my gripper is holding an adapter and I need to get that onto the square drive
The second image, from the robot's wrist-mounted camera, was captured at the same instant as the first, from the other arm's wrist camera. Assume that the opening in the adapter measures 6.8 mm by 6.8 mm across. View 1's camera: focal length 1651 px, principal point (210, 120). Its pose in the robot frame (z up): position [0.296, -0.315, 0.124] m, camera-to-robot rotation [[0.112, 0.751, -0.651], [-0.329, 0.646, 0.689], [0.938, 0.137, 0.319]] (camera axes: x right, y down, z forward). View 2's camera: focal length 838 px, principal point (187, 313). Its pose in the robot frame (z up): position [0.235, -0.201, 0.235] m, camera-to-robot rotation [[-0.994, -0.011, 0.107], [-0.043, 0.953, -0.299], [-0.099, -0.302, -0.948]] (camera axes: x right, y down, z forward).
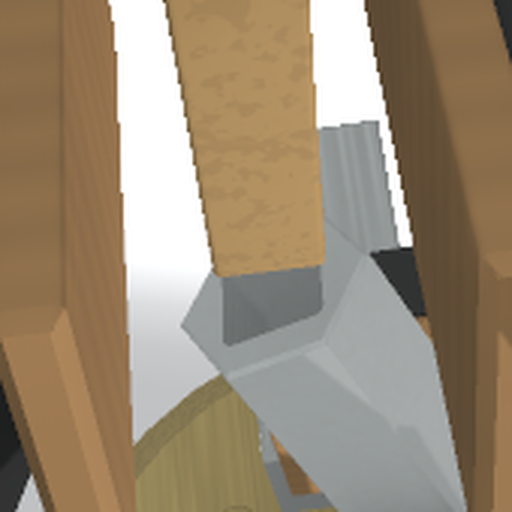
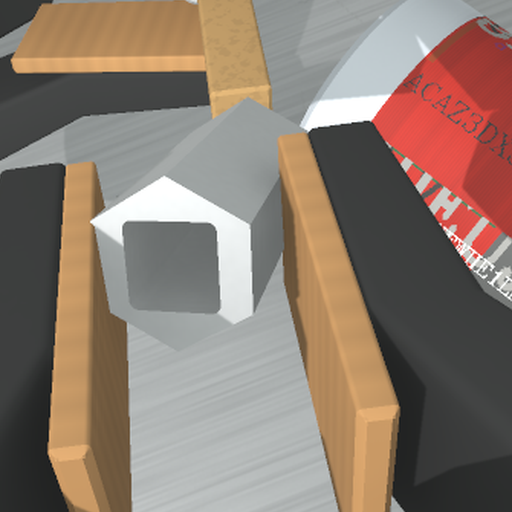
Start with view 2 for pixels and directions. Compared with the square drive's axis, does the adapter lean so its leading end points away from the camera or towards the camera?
Away
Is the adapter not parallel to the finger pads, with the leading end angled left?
No
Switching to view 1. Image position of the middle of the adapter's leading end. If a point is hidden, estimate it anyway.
(271, 288)
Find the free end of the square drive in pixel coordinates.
(264, 225)
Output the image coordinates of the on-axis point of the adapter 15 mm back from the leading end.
(375, 422)
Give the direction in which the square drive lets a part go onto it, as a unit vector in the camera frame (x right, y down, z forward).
[-0.09, -0.54, -0.84]
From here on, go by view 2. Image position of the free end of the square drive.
(242, 116)
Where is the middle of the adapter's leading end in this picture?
(250, 163)
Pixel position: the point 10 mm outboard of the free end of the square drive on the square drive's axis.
(252, 175)
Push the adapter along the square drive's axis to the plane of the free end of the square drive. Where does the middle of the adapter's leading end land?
(242, 117)
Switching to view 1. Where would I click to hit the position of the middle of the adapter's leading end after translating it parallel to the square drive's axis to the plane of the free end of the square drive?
(263, 225)
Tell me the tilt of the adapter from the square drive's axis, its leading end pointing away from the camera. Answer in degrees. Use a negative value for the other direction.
17
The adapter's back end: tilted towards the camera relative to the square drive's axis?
Yes
